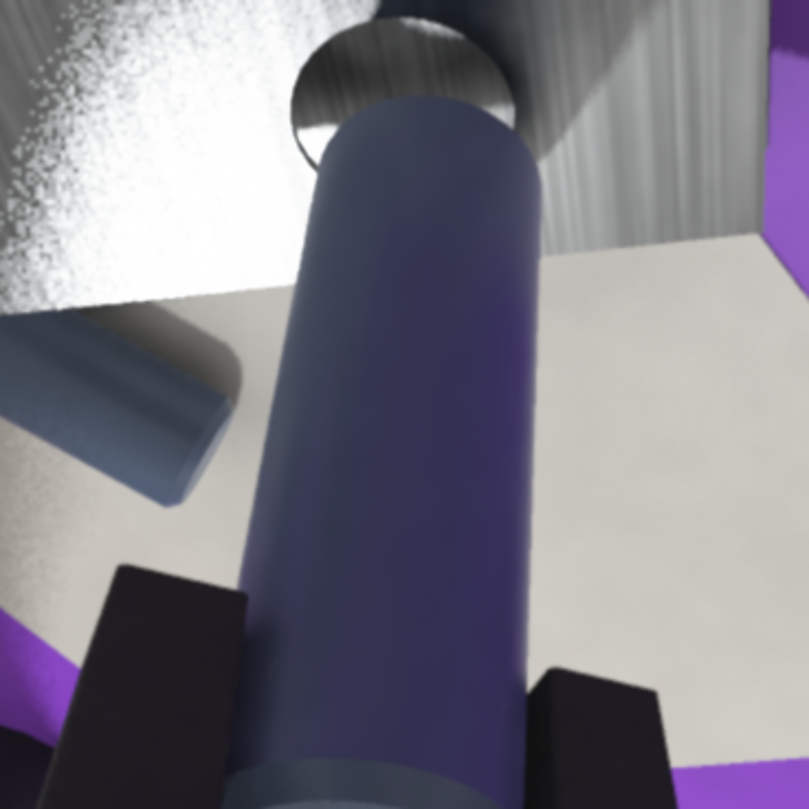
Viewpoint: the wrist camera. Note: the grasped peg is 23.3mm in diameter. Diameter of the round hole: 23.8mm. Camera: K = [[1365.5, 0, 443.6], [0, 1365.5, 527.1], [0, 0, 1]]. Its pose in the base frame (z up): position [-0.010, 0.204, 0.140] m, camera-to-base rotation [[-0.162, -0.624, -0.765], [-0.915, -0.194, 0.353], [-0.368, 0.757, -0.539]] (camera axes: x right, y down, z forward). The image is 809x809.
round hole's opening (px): [401, 121]
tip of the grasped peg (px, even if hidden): [430, 180]
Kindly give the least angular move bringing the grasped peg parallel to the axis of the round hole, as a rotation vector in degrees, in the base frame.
[2, 1, 0]
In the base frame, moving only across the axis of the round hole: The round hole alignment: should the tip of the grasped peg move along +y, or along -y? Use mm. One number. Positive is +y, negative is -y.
+2.5
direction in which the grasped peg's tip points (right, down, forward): [0.06, -0.79, 0.61]
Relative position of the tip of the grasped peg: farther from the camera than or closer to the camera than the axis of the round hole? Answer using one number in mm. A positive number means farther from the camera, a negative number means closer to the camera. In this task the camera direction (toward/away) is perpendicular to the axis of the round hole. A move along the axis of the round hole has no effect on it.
+2.5
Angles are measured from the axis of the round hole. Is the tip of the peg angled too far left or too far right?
Too far right
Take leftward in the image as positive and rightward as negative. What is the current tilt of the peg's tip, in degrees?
-2°
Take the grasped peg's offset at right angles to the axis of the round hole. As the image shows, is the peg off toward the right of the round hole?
Yes
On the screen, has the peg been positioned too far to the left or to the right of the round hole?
It has been positioned too far to the right.
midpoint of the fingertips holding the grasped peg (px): [371, 682]
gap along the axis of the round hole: 6.4 mm
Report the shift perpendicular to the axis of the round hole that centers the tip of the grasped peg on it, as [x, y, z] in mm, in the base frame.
[3.2, 2.5, 0.9]
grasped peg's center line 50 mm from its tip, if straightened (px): [406, 563]
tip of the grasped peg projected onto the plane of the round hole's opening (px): [432, 143]
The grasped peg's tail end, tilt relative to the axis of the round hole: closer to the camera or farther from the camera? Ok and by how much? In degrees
farther, 1 degree
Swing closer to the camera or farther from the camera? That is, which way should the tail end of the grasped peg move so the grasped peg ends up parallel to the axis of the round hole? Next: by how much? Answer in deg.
closer, 1 degree
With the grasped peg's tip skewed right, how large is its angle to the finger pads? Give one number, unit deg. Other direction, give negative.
+2
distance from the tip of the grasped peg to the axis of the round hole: 4.2 mm
